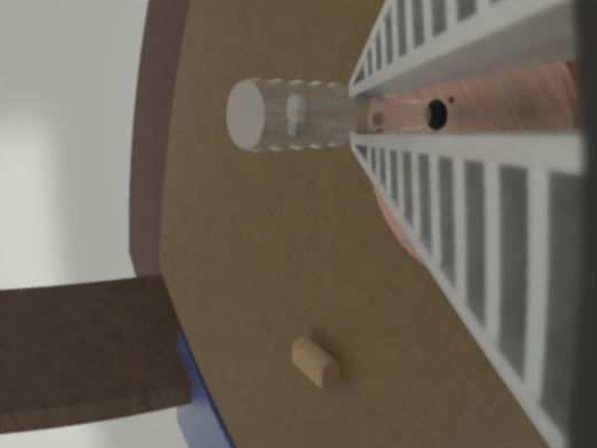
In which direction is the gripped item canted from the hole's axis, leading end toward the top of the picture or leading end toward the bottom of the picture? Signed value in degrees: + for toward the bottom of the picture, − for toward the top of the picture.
0
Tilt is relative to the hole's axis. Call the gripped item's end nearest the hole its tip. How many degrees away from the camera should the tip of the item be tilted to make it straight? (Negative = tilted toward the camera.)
-11°
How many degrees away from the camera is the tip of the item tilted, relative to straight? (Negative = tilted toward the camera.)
11°
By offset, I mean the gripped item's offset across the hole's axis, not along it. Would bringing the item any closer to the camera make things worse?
Yes
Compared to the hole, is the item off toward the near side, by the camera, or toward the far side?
Toward the near side, 2.2 mm.
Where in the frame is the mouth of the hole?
[436, 114]
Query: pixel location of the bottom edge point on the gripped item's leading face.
[419, 128]
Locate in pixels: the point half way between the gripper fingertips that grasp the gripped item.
[360, 115]
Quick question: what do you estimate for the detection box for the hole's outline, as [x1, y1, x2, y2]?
[425, 100, 447, 129]
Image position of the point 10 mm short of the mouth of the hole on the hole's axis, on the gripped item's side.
[410, 114]
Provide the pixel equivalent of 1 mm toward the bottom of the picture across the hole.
3.4
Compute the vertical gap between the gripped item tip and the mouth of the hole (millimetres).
8.6 mm
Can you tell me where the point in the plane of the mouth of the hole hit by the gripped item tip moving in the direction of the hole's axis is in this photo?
[441, 114]
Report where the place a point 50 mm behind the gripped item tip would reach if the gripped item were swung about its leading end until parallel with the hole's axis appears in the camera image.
[248, 114]
